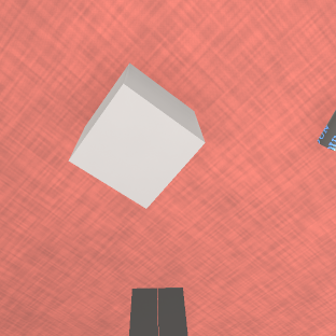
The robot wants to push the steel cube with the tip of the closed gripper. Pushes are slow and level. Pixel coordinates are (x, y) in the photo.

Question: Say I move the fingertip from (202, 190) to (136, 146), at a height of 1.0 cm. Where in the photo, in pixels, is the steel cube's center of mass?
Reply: (137, 133)

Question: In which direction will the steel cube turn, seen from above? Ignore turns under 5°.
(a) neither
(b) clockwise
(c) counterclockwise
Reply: b
